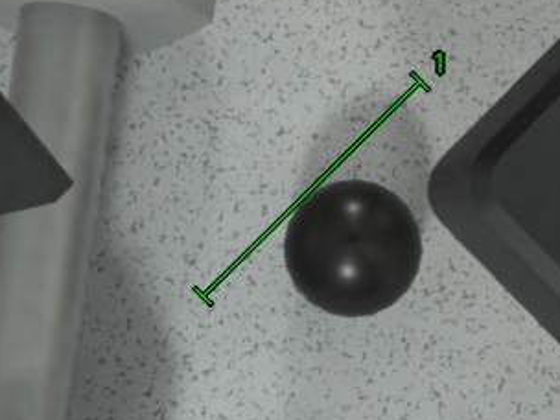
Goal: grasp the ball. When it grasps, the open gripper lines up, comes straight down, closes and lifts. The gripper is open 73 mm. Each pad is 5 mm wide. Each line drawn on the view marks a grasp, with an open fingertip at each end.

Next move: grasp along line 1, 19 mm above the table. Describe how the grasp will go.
A finger catches its edge, and pushes it aside.
